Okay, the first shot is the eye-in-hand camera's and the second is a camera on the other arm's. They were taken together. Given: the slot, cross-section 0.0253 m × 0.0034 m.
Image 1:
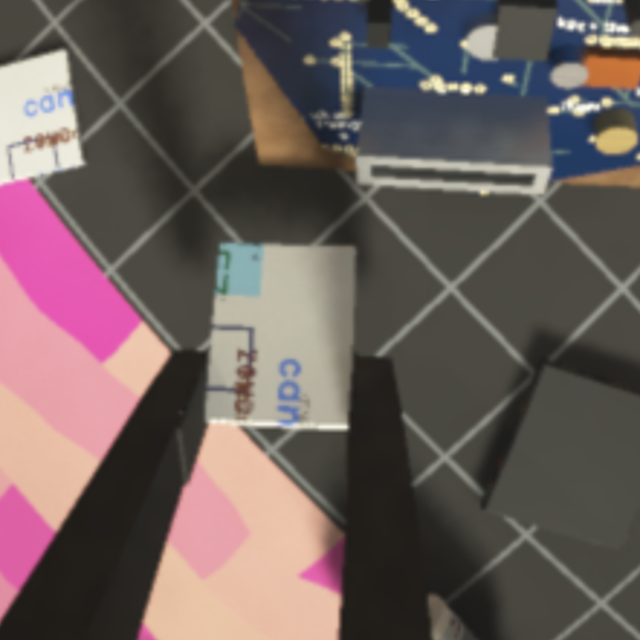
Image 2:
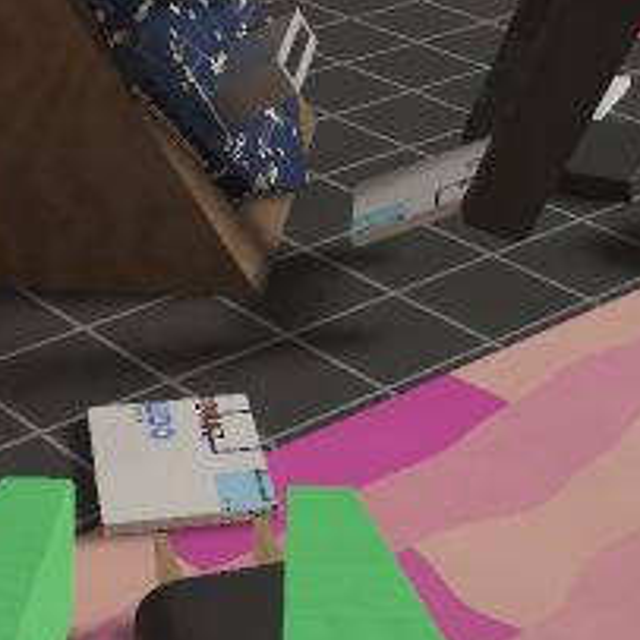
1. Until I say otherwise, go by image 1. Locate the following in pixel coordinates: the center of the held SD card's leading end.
(287, 246)

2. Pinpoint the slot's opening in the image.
(452, 176)

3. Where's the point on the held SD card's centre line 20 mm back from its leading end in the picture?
(281, 356)

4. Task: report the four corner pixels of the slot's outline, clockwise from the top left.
(370, 164), (536, 174), (533, 186), (370, 177)

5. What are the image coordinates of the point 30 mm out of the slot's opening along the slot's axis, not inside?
(447, 360)

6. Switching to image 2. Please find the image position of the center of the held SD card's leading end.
(354, 215)

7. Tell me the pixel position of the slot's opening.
(297, 49)

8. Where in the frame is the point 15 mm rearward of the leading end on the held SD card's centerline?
(436, 186)

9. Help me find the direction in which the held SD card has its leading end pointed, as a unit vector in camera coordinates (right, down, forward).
[-0.93, 0.32, 0.19]

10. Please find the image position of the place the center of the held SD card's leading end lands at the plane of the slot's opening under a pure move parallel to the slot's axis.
(350, 217)

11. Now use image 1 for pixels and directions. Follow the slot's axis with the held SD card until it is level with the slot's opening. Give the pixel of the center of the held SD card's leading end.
(288, 242)

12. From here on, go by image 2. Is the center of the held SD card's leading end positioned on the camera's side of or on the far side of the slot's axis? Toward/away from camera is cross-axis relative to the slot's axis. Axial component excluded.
camera's side

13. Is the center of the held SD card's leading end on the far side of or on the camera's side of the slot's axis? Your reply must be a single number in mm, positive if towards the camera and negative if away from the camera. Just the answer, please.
20

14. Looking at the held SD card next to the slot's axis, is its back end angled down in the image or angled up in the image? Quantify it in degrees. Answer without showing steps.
7.1 degrees down

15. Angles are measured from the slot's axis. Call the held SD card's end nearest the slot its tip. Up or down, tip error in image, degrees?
Up 7.1°

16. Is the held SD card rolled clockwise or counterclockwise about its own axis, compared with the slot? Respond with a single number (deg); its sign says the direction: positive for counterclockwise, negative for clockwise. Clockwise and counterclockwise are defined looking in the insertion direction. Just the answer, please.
0.0

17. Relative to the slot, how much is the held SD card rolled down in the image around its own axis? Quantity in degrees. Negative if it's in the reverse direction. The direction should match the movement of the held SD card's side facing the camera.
0.0

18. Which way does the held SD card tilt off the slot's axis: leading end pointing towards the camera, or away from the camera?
towards

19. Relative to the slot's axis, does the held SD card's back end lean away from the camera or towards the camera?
away

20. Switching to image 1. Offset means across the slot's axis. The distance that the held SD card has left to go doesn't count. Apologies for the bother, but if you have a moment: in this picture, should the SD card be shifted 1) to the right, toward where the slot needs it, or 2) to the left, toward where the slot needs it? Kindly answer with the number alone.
1

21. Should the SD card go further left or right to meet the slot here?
right

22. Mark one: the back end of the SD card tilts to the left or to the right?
right

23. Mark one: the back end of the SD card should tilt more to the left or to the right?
left

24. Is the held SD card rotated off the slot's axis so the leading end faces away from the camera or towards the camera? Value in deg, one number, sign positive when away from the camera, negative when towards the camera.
-8.1

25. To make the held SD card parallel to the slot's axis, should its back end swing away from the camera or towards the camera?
towards
